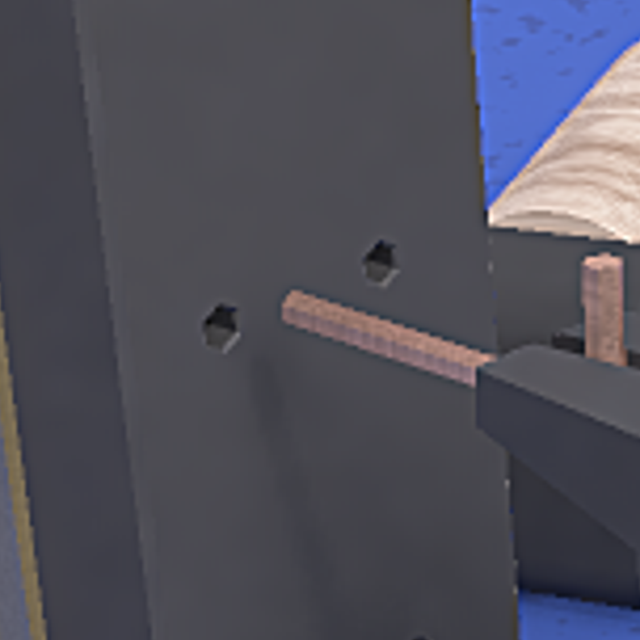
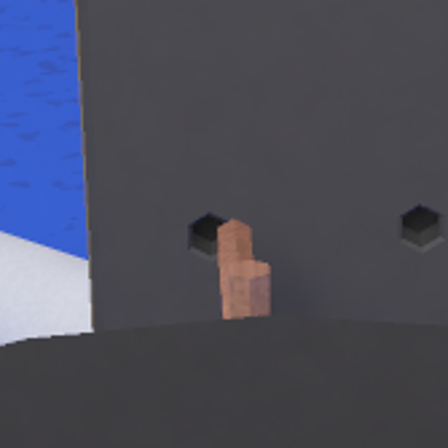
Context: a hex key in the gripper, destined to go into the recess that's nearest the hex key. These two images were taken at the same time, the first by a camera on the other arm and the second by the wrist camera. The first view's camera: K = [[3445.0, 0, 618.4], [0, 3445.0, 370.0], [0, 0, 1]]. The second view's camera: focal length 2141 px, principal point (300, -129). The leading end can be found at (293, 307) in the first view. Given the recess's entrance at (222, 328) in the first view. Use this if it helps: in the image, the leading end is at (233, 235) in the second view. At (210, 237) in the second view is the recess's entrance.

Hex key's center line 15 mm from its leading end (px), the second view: (240, 311)
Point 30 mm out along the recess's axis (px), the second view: (207, 390)

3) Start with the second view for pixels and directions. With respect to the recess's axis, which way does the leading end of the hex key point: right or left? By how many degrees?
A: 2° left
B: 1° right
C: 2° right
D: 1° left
A

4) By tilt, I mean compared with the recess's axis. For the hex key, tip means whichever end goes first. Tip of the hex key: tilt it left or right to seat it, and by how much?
Right by 2°

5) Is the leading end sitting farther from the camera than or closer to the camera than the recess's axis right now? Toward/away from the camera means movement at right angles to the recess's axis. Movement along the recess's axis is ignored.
Closer

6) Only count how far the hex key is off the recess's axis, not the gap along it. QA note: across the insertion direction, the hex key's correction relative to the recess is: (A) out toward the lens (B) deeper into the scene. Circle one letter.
B

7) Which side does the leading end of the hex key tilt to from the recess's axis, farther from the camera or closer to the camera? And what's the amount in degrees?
Closer, 1°
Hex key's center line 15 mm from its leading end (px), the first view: (420, 350)

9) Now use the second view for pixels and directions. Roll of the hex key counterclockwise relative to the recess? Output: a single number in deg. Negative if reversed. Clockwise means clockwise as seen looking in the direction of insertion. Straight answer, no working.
-2

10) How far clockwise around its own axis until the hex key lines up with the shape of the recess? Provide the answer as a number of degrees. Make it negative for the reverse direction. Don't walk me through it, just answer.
-2
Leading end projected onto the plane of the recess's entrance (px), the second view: (233, 205)

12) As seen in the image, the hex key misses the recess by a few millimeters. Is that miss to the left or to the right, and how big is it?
To the right, 2.0 mm

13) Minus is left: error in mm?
2.0 mm
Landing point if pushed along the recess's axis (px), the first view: (238, 289)
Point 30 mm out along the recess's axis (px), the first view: (469, 412)
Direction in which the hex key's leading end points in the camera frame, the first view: [-0.74, -0.24, 0.63]
